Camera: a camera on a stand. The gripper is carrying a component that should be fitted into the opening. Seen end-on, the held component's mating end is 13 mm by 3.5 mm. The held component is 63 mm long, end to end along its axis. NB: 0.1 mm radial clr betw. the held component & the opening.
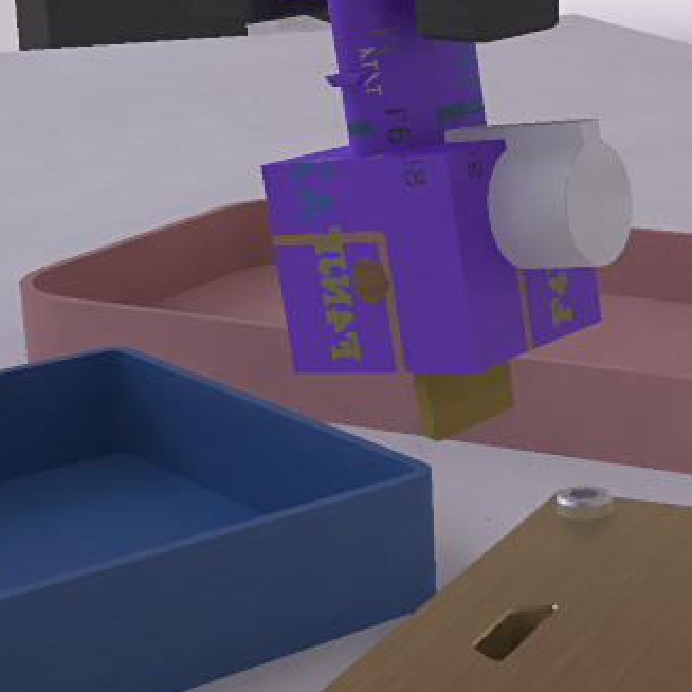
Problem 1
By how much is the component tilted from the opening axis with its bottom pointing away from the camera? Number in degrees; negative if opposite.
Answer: -6

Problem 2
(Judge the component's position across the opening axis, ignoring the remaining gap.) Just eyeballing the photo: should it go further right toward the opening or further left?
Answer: It should go further right.

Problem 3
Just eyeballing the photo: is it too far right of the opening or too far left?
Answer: It's too far left.

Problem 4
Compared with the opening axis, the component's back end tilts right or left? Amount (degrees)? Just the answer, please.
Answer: left, 6 degrees

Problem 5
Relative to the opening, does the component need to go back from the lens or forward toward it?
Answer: Forward toward the lens, 2.4 mm.

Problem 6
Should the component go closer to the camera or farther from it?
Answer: Closer

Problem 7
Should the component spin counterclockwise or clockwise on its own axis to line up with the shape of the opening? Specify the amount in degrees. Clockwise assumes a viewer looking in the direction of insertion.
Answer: counterclockwise, 9 degrees
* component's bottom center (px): [462, 424]
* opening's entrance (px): [510, 629]
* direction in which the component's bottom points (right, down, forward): [0.11, 0.97, 0.23]
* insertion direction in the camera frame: [-0.01, 0.95, 0.31]
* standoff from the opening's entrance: 20.0 mm
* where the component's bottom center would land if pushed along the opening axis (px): [469, 621]
